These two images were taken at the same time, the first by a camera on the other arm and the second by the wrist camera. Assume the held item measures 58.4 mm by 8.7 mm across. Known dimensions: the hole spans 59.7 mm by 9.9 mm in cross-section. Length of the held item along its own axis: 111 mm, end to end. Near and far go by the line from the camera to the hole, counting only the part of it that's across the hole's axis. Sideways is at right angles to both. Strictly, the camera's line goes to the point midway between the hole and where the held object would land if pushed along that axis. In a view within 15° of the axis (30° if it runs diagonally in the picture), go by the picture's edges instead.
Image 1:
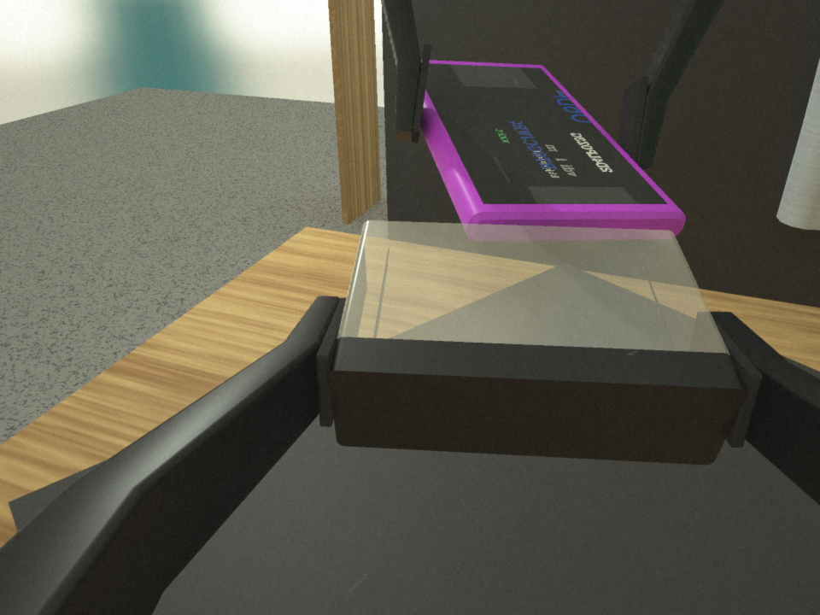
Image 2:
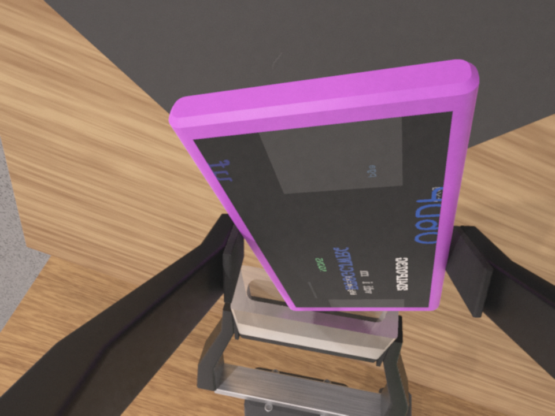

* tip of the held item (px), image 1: (581, 229)
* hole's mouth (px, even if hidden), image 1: (512, 262)
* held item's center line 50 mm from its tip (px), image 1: (520, 142)
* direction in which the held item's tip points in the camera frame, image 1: [0.17, 0.63, -0.76]
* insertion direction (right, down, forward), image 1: [-0.07, 0.64, -0.77]
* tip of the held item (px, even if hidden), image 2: (360, 301)
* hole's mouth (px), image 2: (315, 300)
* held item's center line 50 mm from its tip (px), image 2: (346, 242)
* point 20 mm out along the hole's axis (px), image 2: (318, 283)
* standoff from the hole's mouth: 12.8 mm
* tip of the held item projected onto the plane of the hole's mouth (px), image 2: (356, 311)
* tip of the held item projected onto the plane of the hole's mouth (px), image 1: (589, 259)
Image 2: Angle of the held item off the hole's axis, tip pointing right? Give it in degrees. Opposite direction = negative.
13
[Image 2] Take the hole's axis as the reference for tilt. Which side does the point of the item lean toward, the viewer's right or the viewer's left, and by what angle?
The viewer's right, 13°
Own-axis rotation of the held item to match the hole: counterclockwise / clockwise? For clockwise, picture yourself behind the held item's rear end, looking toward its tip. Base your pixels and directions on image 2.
clockwise
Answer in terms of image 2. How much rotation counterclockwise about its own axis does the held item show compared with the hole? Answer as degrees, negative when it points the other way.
6
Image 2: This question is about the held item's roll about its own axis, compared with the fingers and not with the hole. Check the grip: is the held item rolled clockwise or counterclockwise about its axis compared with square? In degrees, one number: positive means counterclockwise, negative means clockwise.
-1
